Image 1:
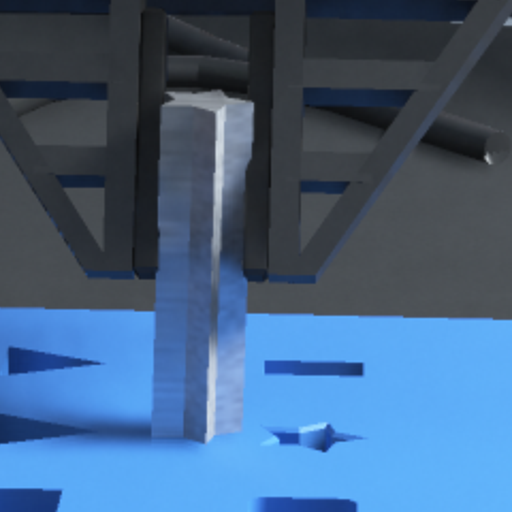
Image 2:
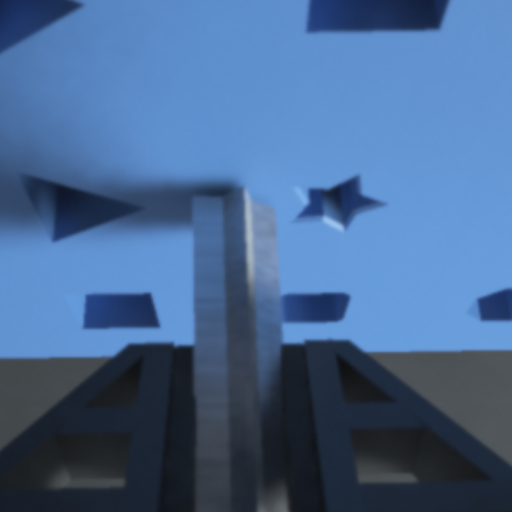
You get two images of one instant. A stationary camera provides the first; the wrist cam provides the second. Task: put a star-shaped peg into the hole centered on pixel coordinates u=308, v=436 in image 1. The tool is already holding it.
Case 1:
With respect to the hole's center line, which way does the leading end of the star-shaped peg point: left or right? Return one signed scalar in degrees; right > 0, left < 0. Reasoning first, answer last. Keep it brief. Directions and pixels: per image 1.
Leading end at (192, 429)
30 mm back along its center line: (203, 101)
If it were straight, that would be at (198, 98)
The difference has a component of 5.3 px right
At about 11.45 px/mm, that's 5.3 / 11.45 = 0.5 mm
Its tail end leans asin(0.5 / 30) = 1° that way, so its leading end points left
Final answer: -1

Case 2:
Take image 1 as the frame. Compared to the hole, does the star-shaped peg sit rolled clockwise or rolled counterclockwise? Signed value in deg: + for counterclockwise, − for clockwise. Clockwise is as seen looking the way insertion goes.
0

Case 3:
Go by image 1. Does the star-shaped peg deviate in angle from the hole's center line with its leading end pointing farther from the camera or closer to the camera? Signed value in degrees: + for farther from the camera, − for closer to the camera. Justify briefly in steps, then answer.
If it were straight, the star-shaped peg would be seen about 75° from end-on
It's seen about 72° from end-on
Its tail end leans 75 - 72 = 3° closer to the camera, so its leading end points farther from the camera
Final answer: 3

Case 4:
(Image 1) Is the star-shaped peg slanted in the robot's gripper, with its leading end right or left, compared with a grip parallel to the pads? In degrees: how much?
Left, 1°
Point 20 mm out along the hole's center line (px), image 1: (313, 217)
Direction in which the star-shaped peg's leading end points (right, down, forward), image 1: [-0.04, 0.97, 0.24]
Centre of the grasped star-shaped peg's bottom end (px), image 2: (230, 209)
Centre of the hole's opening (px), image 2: (334, 205)
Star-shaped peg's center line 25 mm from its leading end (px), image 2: (238, 464)
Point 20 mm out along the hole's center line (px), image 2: (351, 399)
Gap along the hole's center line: 0.4 mm
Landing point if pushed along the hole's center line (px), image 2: (230, 206)
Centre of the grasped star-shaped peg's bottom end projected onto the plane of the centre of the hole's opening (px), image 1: (192, 433)
